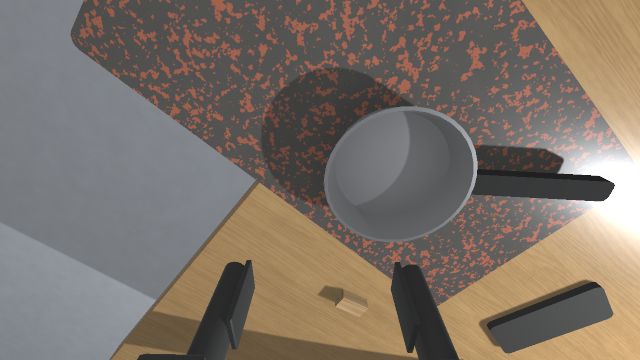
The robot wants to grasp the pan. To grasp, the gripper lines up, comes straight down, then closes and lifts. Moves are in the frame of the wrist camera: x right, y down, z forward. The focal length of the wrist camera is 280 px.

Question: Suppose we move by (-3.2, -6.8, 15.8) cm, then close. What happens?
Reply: A finger hits the pan on the way in.
